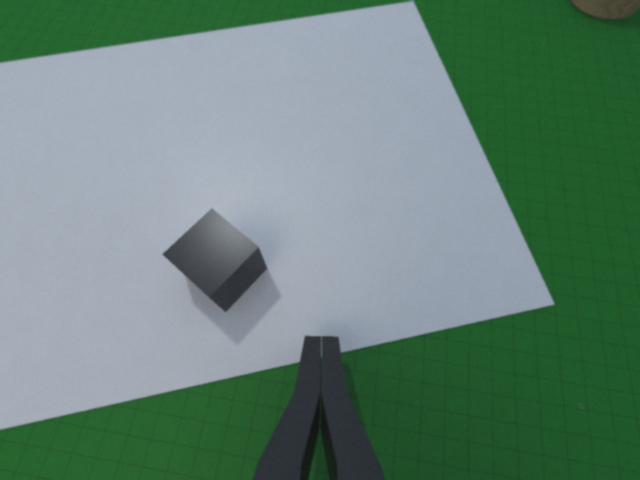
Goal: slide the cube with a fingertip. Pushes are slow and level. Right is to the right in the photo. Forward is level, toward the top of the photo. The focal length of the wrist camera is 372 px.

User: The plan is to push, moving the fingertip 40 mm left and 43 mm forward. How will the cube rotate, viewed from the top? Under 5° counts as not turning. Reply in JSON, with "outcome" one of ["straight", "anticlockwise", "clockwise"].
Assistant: {"outcome": "anticlockwise"}
